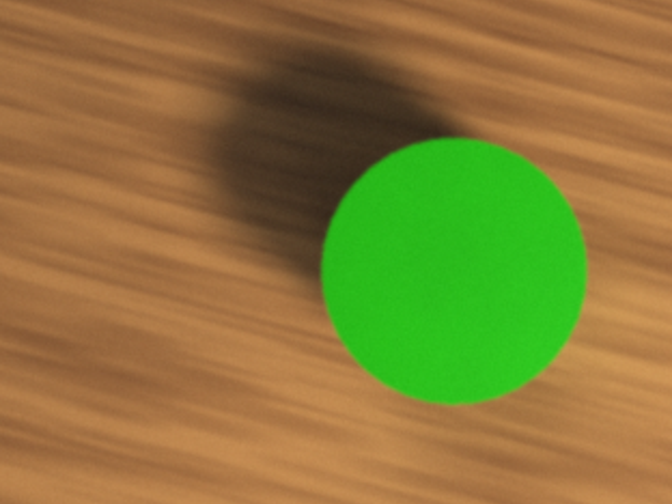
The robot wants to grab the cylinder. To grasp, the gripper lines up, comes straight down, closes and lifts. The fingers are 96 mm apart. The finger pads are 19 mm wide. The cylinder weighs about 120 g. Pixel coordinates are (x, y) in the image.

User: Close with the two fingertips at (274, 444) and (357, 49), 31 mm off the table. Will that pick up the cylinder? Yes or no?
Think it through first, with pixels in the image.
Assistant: Way in: clear.
The fingers overlap it by 17 mm from their tips.
They meet a corner or a slope.
That's too steep for friction to hold.
Answer: No
